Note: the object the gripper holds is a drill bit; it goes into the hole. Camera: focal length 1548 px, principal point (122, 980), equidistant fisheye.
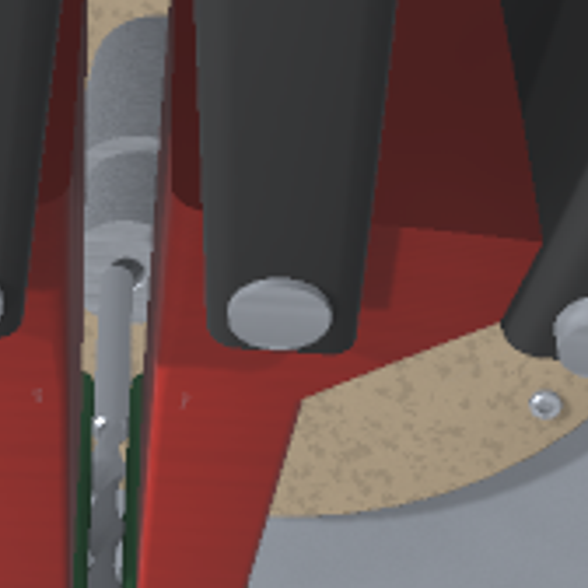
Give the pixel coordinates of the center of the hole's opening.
(127, 273)
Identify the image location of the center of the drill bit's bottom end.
(116, 277)
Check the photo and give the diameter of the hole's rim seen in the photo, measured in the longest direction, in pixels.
36
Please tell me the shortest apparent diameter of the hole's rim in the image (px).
29
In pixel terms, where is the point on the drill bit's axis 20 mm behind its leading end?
(112, 387)
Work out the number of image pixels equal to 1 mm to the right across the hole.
9.6
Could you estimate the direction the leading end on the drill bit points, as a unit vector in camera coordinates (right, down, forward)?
[0.02, -0.83, 0.55]
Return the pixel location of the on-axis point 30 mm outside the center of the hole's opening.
(101, 445)
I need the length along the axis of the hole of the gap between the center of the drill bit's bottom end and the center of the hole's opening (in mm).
6.5
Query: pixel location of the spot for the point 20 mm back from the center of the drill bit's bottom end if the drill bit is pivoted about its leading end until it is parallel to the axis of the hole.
(98, 392)
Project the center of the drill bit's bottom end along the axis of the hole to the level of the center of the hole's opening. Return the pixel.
(121, 245)
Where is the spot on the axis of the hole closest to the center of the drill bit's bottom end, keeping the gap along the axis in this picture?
(122, 306)
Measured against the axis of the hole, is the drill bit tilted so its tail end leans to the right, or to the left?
Right
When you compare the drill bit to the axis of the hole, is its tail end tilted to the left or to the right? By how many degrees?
3° right
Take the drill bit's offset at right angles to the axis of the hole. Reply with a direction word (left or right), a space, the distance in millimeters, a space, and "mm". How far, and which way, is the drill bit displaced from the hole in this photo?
left 1.0 mm
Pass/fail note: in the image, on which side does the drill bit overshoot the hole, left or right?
Left
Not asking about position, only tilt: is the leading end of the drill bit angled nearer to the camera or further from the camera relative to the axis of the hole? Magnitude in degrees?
2° further
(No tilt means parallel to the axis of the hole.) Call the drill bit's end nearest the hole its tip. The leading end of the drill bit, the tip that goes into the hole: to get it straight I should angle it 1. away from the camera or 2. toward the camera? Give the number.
2
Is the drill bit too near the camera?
Yes
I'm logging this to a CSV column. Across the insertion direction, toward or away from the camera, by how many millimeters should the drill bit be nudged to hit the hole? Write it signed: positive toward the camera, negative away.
-3.4
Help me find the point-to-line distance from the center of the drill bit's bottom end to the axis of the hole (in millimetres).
3.5
